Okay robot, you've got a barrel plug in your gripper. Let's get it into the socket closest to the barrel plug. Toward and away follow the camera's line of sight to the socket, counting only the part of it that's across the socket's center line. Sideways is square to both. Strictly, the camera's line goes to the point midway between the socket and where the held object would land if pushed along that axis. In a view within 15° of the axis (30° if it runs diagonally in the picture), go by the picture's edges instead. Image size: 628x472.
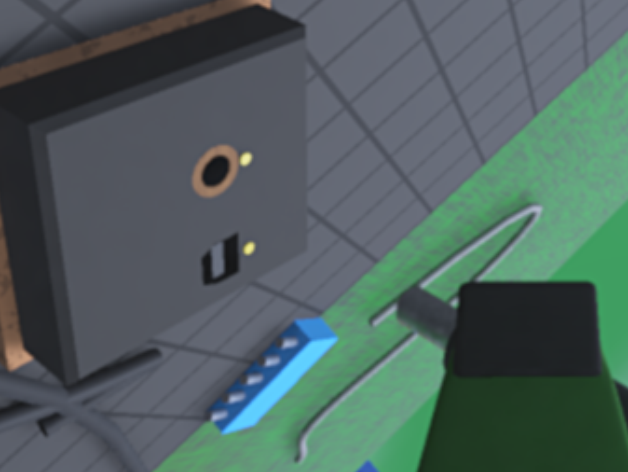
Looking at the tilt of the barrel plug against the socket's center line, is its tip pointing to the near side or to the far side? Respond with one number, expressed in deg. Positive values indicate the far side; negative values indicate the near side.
0

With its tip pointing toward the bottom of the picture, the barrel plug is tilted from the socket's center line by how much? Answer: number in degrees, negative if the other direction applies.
0

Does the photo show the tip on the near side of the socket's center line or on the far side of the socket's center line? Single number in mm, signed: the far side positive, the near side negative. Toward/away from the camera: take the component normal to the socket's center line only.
-5.1

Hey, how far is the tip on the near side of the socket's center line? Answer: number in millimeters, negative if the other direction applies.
5.1
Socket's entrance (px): (215, 171)
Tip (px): (405, 302)
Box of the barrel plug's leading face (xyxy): [395, 289, 415, 315]
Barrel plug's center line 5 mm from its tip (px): (433, 319)
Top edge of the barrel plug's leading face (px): (413, 289)
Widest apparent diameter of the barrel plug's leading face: 29 px
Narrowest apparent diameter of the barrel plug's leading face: 15 px
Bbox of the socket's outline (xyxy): [201, 154, 230, 187]
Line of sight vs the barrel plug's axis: 59 degrees
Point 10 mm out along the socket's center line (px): (257, 195)
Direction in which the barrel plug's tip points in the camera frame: [-0.79, -0.34, 0.51]
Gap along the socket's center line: 46.1 mm
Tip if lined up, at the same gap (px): (430, 298)
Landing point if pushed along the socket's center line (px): (188, 171)
